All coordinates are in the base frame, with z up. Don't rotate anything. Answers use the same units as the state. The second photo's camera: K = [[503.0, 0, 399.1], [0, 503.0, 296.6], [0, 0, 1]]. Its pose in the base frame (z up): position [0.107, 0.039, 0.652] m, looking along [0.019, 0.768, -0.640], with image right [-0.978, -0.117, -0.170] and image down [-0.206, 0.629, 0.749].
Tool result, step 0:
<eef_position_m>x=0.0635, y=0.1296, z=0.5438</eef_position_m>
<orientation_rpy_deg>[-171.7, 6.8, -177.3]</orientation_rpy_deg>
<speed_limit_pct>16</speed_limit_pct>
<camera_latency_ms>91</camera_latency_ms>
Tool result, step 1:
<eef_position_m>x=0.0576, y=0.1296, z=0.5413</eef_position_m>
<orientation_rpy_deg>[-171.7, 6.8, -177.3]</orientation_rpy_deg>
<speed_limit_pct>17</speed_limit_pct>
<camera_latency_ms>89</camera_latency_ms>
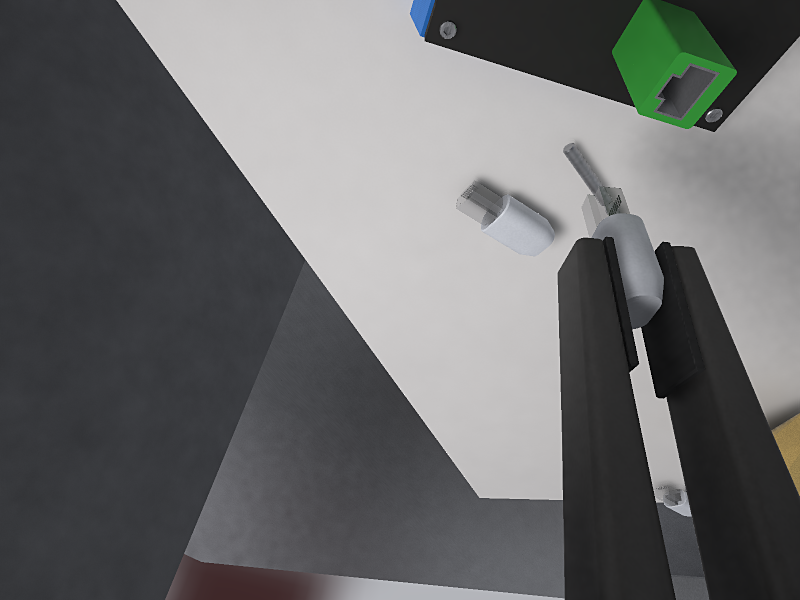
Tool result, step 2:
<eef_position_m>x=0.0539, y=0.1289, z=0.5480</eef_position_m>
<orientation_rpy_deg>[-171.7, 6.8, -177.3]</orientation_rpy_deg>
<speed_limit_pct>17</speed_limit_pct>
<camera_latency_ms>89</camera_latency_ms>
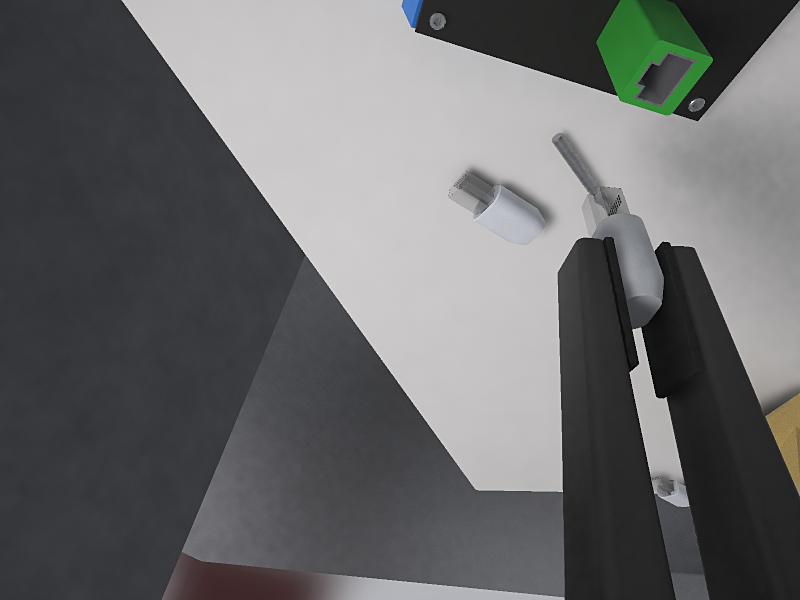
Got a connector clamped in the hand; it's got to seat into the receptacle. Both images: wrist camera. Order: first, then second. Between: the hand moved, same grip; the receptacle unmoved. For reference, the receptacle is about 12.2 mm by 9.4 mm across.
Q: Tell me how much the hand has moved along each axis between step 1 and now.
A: x=-0.0037, y=-0.0007, z=0.0067
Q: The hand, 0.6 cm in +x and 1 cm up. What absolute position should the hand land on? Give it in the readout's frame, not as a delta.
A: x=0.0599, y=0.1289, z=0.5580
